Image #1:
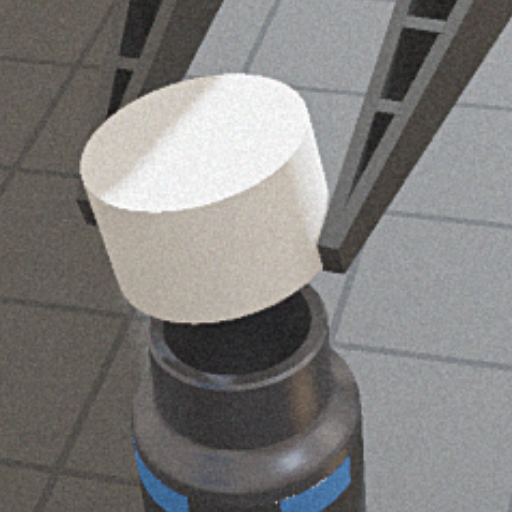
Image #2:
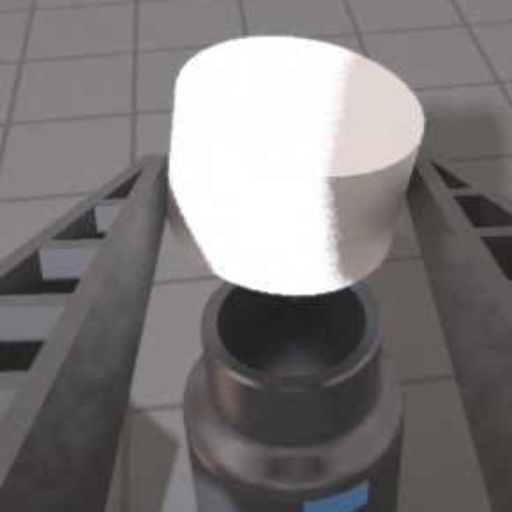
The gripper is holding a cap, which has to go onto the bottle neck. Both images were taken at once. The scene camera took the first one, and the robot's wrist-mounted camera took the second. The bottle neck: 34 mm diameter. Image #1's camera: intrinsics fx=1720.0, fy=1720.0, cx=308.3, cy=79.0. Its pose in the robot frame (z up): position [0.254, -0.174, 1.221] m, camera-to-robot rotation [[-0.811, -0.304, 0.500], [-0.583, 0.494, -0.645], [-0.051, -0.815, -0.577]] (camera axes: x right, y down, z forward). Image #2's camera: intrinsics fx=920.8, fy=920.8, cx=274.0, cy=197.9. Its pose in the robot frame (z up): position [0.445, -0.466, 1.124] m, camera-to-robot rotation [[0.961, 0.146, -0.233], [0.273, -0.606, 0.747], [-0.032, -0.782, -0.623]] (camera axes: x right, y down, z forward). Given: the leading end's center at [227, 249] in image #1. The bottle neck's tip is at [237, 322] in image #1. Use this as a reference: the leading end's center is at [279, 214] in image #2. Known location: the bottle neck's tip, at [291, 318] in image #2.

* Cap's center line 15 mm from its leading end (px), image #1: [206, 181]
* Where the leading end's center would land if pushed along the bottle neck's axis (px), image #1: [236, 338]
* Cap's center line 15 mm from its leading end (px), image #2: [292, 145]

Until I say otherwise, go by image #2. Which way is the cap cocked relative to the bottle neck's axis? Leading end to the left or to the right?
Left

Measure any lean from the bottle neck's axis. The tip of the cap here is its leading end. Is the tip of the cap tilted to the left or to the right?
The tip is tilted to the left.
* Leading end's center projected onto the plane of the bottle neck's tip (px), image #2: [283, 302]

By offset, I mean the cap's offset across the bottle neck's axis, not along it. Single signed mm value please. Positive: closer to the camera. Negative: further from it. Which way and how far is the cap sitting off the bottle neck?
-4.2

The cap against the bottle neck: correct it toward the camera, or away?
toward the camera
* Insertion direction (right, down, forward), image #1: [0.05, 0.81, 0.58]

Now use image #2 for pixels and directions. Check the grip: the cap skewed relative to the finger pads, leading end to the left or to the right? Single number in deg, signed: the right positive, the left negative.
-10

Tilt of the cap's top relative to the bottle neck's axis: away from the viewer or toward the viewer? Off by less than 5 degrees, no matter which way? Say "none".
none

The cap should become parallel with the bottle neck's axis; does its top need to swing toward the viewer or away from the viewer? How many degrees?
0 degrees
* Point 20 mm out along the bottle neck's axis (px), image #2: [288, 237]
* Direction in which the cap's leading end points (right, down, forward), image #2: [-0.14, 0.77, 0.62]
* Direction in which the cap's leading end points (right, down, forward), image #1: [0.21, 0.83, 0.52]

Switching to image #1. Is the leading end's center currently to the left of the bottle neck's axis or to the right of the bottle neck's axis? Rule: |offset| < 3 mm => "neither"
neither

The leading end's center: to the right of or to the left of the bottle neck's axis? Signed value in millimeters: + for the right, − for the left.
-0.5

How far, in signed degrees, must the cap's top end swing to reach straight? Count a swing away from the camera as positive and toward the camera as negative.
-4°

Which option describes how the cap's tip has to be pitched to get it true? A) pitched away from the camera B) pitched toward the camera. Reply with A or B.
A
